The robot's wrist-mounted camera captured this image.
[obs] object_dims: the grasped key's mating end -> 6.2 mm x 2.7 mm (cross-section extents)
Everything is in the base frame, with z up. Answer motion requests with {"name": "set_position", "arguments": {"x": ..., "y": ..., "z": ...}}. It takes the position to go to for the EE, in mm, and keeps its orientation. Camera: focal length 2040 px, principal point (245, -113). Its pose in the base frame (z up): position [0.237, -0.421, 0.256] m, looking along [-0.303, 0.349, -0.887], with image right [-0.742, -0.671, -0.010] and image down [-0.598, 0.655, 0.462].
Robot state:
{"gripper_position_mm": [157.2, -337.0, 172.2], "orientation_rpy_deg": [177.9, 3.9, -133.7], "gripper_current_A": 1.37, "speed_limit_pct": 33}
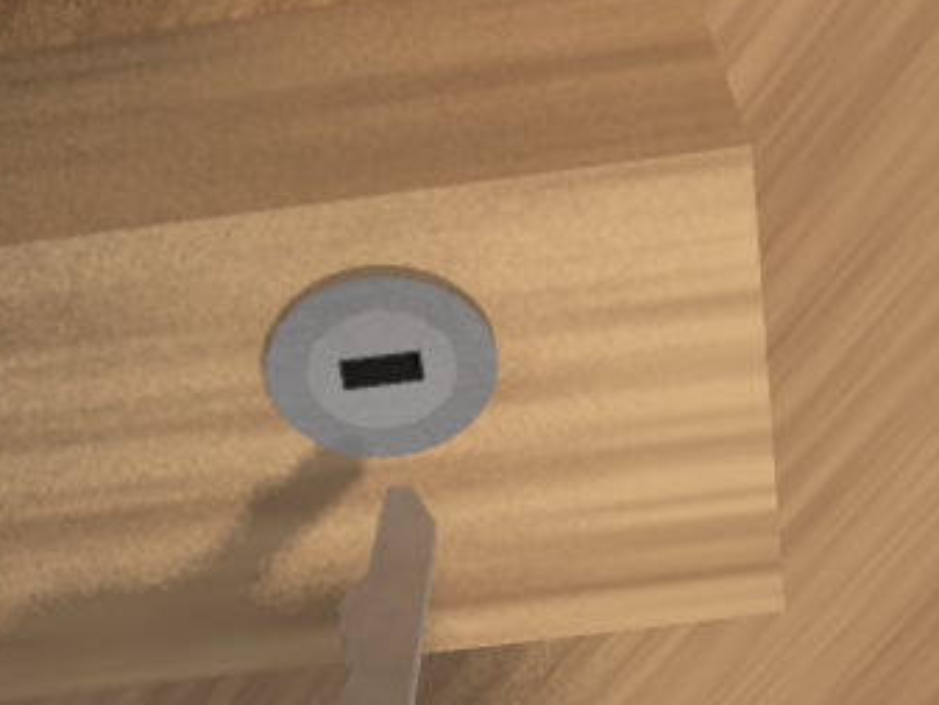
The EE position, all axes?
[157.2, -337.0, 172.2]
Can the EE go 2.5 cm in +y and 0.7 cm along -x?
{"name": "set_position", "arguments": {"x": 150.2, "y": -312.0, "z": 172.2}}
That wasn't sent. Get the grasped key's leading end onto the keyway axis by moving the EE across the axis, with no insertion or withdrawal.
{"name": "set_position", "arguments": {"x": 159.5, "y": -338.1, "z": 172.2}}
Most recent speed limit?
33%
